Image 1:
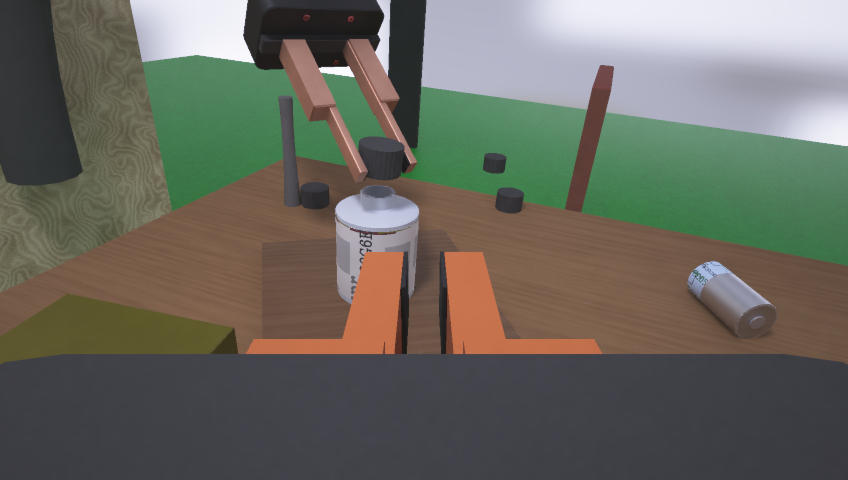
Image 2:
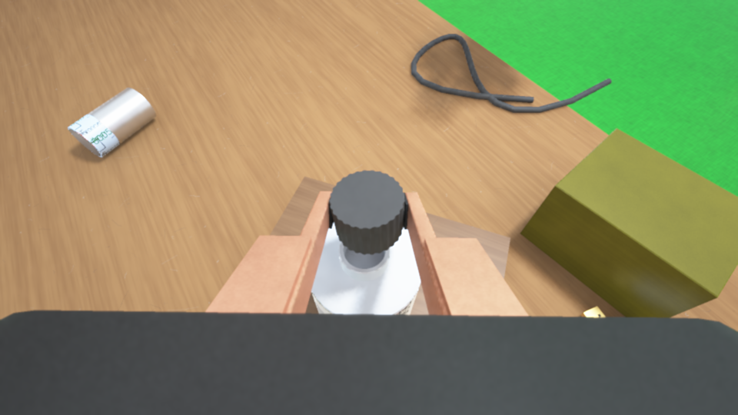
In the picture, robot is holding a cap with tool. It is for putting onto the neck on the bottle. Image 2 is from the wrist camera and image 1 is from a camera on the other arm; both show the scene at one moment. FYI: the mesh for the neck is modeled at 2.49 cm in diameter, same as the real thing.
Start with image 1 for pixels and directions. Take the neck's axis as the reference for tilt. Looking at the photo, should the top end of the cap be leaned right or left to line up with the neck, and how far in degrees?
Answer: Left, 5°
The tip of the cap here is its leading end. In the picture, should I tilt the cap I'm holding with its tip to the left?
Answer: No
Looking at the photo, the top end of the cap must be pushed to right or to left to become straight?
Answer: left
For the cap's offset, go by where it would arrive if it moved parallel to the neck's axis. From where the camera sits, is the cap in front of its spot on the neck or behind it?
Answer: in front
